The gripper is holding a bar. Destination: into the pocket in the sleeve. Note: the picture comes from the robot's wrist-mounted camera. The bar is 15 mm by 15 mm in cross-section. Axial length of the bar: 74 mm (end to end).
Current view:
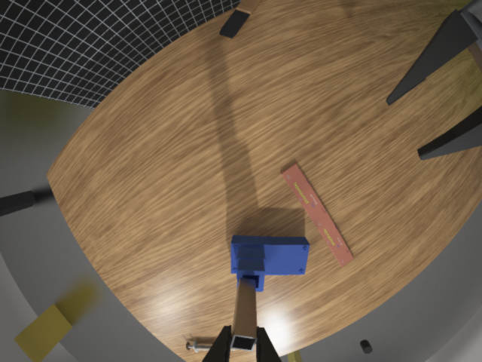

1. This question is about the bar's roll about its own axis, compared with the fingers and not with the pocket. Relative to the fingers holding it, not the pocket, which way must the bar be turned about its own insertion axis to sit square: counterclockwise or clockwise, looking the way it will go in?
Counterclockwise
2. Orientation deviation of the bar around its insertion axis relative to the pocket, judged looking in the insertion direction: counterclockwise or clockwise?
clockwise
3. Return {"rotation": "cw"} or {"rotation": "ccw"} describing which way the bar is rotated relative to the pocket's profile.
{"rotation": "cw"}
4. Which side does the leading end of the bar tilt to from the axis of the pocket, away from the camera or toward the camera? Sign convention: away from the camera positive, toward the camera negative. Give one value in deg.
4
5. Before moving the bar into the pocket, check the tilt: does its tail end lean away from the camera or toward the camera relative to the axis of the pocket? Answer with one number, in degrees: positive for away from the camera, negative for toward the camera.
-4
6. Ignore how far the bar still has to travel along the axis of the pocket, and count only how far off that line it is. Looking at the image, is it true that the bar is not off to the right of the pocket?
Yes
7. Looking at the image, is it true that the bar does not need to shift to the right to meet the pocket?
No
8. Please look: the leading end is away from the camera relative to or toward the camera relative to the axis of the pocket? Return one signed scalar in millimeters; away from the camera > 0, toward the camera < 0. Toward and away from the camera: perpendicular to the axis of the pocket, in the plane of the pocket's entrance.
1.7
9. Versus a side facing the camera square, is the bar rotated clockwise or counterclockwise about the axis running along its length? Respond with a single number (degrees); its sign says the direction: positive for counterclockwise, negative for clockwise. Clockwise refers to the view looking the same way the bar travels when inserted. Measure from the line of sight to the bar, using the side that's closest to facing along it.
-10
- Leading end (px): [246, 285]
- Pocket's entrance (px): [250, 281]
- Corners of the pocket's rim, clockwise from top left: [242, 274], [259, 275], [258, 288], [242, 287]
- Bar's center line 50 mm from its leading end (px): [244, 320]
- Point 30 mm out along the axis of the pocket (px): [250, 302]
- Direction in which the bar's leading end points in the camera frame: [0.00, -0.06, 1.00]
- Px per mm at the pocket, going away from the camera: 0.8
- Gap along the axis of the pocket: 3.5 mm
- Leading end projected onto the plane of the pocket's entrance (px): [246, 282]
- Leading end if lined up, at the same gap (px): [250, 283]
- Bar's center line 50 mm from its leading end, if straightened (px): [244, 323]
